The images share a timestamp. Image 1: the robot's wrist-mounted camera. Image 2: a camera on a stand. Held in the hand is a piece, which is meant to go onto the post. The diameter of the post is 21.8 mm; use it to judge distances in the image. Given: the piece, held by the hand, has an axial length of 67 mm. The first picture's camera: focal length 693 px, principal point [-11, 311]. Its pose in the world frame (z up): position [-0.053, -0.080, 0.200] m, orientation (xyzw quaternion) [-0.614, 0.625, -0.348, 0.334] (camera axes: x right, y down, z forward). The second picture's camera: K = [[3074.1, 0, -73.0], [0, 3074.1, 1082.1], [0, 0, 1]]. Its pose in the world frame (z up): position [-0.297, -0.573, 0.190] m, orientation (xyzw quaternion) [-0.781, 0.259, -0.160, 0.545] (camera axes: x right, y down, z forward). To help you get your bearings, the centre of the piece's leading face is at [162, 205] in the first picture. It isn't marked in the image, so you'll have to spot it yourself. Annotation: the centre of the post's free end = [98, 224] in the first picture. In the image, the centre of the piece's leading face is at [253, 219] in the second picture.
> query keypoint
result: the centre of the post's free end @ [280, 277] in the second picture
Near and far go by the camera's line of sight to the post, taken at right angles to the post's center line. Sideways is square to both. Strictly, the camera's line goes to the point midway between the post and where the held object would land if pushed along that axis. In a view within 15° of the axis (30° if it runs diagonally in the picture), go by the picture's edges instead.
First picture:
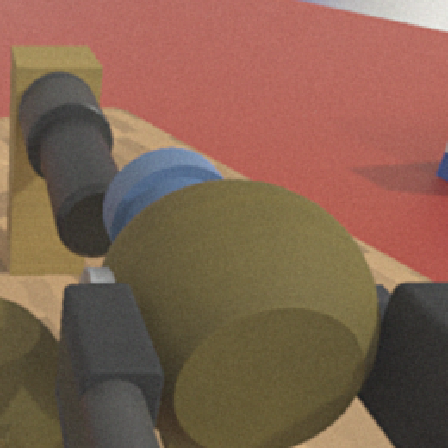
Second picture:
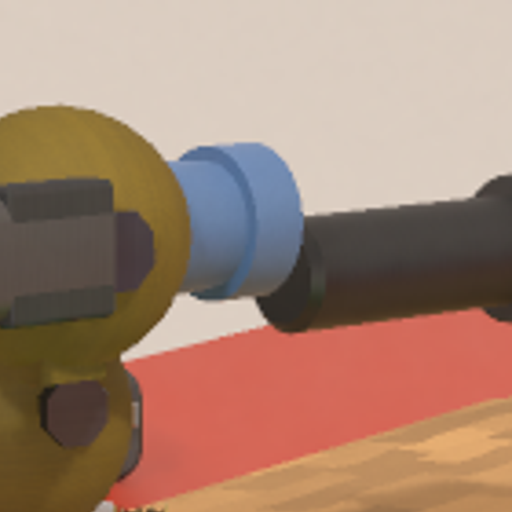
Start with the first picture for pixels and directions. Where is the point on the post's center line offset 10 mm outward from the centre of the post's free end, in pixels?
[104, 242]
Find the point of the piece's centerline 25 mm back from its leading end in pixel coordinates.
[192, 256]
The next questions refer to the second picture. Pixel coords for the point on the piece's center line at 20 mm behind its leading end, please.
[171, 228]
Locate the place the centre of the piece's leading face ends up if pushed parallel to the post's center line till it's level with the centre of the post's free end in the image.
[319, 212]
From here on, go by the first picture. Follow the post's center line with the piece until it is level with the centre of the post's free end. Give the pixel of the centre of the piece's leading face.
[147, 178]
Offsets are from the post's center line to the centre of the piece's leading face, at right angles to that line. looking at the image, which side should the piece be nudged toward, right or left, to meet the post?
left
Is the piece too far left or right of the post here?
right
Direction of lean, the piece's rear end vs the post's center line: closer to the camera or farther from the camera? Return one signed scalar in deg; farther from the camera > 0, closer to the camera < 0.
0
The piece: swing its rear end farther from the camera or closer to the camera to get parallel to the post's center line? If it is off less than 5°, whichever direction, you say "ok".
ok
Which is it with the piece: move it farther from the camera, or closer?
Move it farther from the camera, 6 mm.
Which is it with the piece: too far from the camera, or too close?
Too close to the camera, 6 mm.
